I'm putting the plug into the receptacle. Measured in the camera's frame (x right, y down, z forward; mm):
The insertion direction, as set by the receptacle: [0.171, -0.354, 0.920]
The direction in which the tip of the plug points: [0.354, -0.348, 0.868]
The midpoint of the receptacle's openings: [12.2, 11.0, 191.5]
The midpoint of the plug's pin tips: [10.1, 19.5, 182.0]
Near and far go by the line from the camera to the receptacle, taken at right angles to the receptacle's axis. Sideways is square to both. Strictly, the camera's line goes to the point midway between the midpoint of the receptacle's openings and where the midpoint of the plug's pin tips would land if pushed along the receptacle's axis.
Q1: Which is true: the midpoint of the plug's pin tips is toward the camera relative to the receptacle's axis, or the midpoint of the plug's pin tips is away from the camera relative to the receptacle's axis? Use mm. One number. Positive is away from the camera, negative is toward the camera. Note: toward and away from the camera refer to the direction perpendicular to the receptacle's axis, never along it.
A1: 4.5

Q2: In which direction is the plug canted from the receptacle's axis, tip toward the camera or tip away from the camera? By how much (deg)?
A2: toward, 3°

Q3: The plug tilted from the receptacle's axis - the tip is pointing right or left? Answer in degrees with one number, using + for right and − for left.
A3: 10
